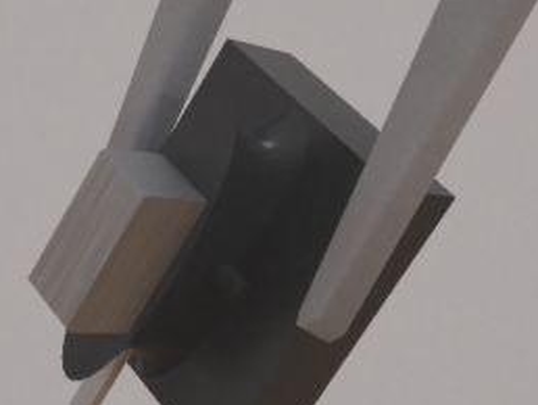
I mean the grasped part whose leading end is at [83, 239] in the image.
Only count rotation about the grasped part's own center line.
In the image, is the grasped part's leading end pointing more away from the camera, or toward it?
toward
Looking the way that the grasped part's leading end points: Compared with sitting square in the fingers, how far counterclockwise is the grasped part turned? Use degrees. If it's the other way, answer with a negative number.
22.7
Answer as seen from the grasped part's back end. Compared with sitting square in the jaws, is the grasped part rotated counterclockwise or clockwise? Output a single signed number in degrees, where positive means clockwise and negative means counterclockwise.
-22.7
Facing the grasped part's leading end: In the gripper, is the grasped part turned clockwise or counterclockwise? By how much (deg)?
clockwise, 22.7°
